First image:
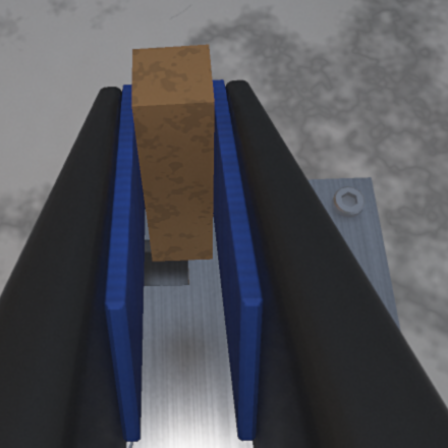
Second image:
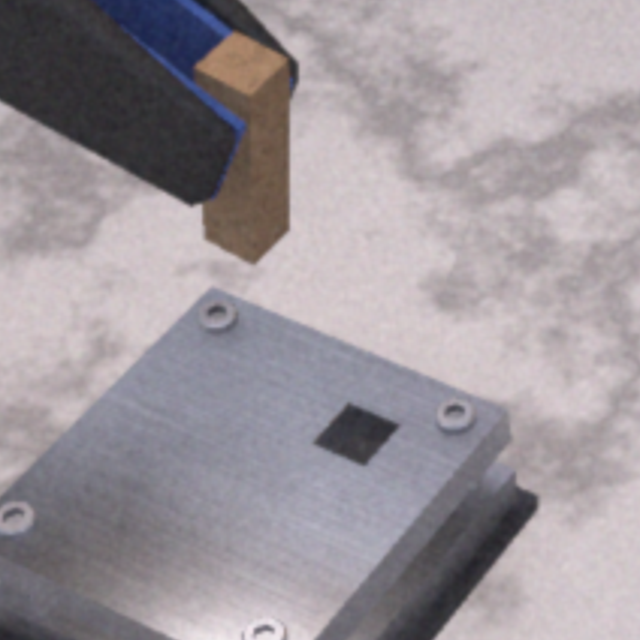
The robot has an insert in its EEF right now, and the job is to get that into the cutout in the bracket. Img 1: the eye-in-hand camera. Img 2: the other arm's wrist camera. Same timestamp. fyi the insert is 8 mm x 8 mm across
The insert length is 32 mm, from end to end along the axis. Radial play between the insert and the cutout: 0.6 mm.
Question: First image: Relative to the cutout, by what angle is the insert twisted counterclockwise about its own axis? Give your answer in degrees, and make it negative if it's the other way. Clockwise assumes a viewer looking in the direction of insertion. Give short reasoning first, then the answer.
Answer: Across its bottom, its midline runs from [152, 235] to [210, 233]
Matched to the cutout, that would run from [152, 235] to [210, 233]
So it's rolled about 0°
Final answer: 0
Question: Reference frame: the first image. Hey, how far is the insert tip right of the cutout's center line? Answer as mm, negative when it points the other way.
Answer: 3.2
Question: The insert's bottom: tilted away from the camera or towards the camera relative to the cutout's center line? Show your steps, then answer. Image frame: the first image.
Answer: Bottom at [181, 234]
30 mm back along its center line: [172, 85]
If it were straight, that would be at [176, 126]
The difference has a component of 43.2 px away from the camera
At about 8.45 px/mm, that's 43.2 / 8.45 = 5.1 mm
Its upper end leans asin(5.1 / 30) = 10° that way, so its bottom points towards the camera
Final answer: Towards
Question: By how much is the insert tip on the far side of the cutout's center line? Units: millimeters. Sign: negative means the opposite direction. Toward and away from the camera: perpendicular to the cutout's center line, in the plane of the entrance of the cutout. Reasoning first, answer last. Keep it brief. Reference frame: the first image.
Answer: The first image: bottom at [181, 234], cutout at [164, 262]
The second image: bottom at [247, 234], cutout at [356, 433]
Let g be the gap along the axis, d the offset away from the first image's camera, and s the offset to the right in the first image
s ≈ 3.2 mm
In the first image it looks 3.5 mm out along the axis: 0.32 g + 0.95 d - 0.04 s = 3.5
In the second image it looks 28.9 mm out along the axis: 0.68 g - 0.47 d - 0.56 s = 28.9
Solving: g = 38.8 mm, d = -9.2 mm
Final answer: -9.2
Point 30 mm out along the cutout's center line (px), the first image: [156, 201]
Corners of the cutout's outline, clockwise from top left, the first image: [140, 240], [186, 239], [188, 284], [140, 285]
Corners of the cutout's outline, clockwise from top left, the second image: [349, 402], [400, 424], [364, 465], [312, 443]
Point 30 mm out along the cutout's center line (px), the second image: [328, 287]
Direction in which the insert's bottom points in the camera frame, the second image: [-0.17, 0.60, 0.78]
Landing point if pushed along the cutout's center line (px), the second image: [291, 428]
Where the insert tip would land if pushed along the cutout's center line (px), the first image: [184, 307]
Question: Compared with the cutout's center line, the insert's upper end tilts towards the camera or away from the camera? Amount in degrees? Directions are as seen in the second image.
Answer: 7 degrees towards
